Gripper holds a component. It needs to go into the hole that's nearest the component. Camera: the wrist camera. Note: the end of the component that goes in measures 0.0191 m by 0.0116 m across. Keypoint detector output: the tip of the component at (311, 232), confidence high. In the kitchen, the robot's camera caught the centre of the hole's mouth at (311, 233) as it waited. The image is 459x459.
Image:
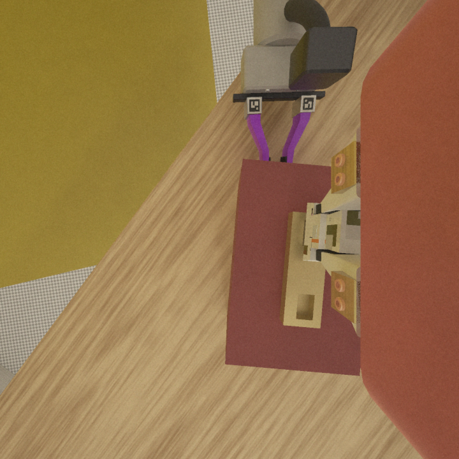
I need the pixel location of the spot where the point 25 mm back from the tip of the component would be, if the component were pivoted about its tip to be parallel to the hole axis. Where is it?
(327, 232)

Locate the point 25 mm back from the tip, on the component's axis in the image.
(327, 232)

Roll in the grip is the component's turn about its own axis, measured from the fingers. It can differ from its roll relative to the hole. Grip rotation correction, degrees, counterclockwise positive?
+4.3°

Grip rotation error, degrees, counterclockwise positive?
-4.3°

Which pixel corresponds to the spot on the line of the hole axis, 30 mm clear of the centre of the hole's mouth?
(331, 233)

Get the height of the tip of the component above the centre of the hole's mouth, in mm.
1.1 mm

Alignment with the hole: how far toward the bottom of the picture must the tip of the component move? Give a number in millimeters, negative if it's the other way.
1.0

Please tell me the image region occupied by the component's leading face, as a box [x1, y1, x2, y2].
[304, 221, 318, 243]

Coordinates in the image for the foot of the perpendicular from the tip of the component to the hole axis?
(312, 233)

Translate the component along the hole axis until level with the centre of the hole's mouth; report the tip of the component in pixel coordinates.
(311, 232)

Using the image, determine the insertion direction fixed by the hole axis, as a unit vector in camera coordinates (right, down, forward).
[0.00, 0.00, 1.00]

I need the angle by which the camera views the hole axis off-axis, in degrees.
24.1 deg

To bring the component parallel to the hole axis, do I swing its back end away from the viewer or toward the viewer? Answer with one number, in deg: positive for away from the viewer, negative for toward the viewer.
0.0
